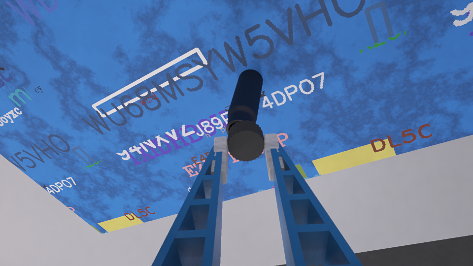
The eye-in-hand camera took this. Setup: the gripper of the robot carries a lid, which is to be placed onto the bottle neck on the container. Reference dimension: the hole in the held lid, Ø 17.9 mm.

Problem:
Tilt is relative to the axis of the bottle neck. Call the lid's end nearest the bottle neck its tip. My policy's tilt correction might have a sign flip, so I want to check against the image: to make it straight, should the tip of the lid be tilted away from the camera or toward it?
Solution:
The tip should be tilted toward the camera.
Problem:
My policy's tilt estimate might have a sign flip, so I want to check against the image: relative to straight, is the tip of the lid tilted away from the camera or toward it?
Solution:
The tip is tilted away from the camera.
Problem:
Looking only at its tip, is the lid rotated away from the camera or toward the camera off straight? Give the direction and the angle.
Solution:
Away from the camera, 8°
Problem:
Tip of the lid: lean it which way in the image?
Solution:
Right
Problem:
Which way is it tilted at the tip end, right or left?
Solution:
left
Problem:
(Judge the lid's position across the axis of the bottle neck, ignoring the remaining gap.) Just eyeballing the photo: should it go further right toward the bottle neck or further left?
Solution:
It should go further left.
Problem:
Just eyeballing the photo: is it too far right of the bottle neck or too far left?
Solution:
It's too far right.
